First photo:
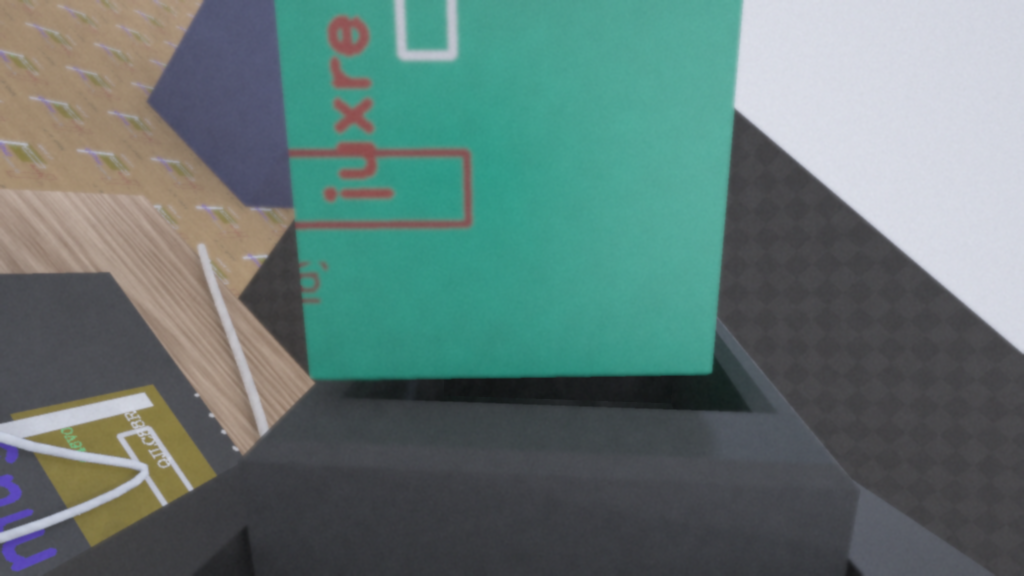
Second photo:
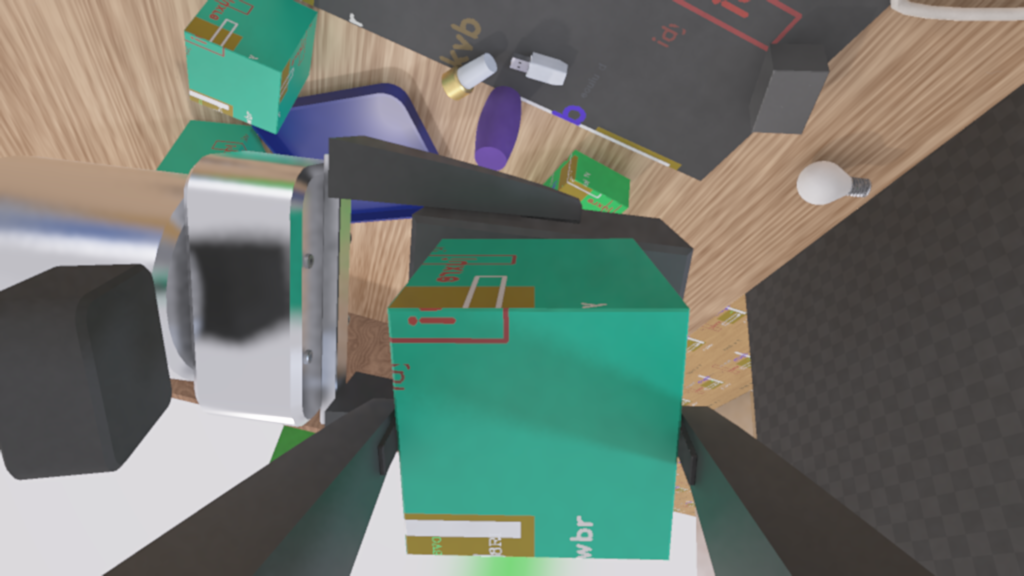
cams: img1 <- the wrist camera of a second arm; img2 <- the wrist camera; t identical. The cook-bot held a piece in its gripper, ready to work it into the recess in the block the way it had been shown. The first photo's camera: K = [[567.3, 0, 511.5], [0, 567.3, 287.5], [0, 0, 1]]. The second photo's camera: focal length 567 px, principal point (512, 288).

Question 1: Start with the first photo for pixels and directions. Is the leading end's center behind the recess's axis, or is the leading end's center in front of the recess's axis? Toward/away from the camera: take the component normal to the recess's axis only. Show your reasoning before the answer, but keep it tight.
The first photo: leading end at (508, 320), recess at (555, 331)
The second photo: leading end at (536, 327), recess at (541, 351)
Let g be the gap along the axis, d the offset away from the first photo's camera, and s the offset to the right in the first photo
s ≈ -9.1 mm
In the first photo it looks 2.0 mm out along the axis: 0.94 g + 0.34 d + 0.01 s = 2.0
In the second photo it looks -1.9 mm across the axis (right is positive): 1.0 d - 0.02 s = -1.9
Solving: g = 3.0 mm, d = -2.1 mm
=> in front
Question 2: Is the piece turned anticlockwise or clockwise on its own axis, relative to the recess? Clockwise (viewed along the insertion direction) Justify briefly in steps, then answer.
Across its leading end, its midline runs from (357, 321) to (656, 318)
Matched to the recess, that would run from (362, 316) to (660, 323)
So it's rolled about 7° anticlockwise
=> anticlockwise
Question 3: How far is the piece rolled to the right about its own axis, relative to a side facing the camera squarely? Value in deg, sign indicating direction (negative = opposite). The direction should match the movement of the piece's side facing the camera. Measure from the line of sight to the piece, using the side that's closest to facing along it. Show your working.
Across its leading end, its midline runs from (357, 321) to (656, 318)
Square to the camera, that would run from (358, 321) to (657, 319)
So it's rolled about 1° to the right
=> 1
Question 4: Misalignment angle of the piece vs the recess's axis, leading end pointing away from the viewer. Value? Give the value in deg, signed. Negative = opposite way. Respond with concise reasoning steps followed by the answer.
Leading end at (508, 320)
50 mm back along its center line: (506, 35)
If it were straight, that would be at (505, 34)
The difference has a component of 1.4 px away from the viewer
At about 1.02 px/mm, that's 1.4 / 1.02 = 1.4 mm
Its tail end leans asin(1.4 / 50) = 2° that way, so its leading end points toward the viewer
=> -2
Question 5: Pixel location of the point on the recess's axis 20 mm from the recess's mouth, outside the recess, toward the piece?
(556, 229)
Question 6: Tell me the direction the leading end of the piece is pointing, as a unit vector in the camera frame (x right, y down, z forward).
[0.00, 0.97, 0.24]
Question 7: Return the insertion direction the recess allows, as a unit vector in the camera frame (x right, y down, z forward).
[0.01, 0.96, 0.26]
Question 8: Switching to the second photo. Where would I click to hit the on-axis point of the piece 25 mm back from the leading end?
(536, 360)
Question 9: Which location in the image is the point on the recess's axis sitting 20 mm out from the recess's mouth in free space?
(540, 378)
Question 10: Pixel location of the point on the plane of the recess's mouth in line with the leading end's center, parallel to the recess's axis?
(537, 324)
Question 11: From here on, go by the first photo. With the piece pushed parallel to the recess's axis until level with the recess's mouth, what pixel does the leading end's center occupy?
(508, 335)
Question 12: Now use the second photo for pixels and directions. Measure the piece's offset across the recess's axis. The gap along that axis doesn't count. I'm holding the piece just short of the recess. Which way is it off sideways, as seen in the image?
Left.
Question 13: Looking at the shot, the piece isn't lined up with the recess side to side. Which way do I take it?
Right
